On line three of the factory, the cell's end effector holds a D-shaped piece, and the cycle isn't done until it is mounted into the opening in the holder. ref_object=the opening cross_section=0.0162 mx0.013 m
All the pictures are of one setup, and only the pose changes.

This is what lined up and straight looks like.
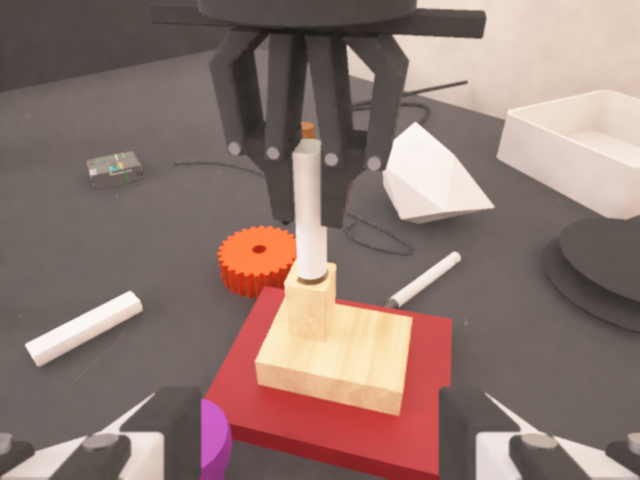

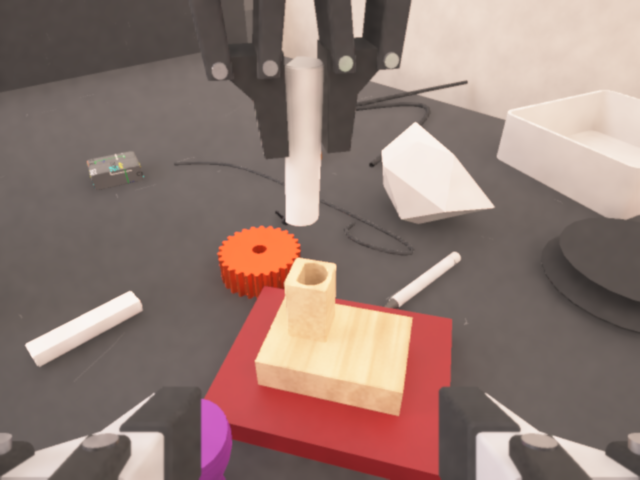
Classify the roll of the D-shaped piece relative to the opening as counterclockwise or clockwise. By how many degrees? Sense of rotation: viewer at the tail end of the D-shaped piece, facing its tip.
Clockwise, 1°
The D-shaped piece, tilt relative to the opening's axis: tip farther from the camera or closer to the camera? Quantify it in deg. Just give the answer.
0°
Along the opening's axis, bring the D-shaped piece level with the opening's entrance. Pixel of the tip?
(302, 279)

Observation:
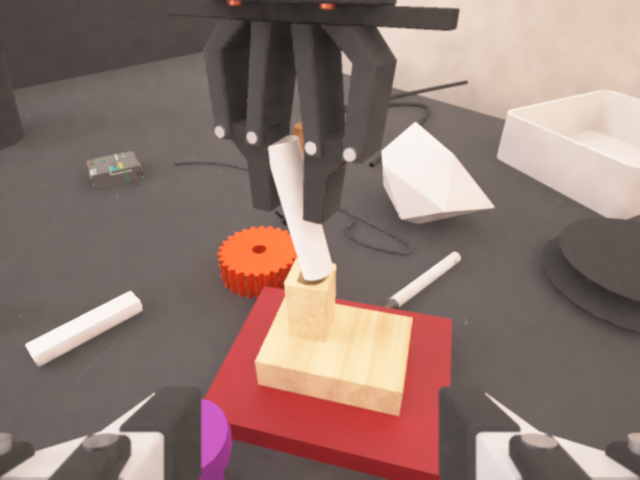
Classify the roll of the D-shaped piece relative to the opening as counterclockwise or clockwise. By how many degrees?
Clockwise, 1°
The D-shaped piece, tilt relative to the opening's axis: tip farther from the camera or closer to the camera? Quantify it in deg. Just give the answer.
Closer, 12°
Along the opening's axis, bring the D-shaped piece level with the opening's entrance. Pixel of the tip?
(317, 278)

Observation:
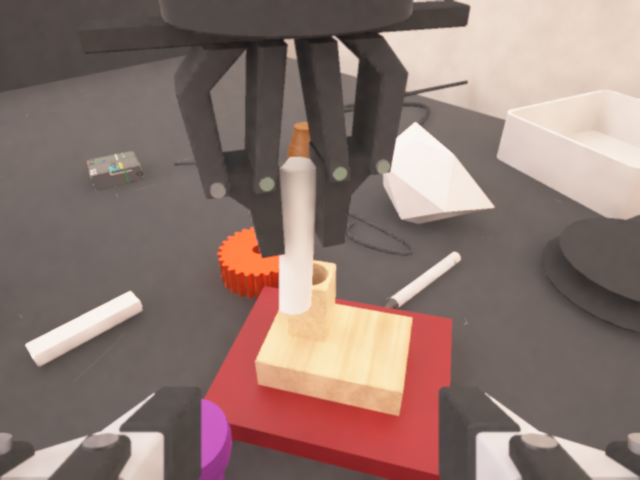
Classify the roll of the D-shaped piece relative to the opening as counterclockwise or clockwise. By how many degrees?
Counterclockwise, 3°
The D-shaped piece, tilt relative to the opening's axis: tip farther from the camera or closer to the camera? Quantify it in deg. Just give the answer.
Closer, 6°
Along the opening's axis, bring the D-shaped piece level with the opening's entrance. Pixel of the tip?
(293, 311)
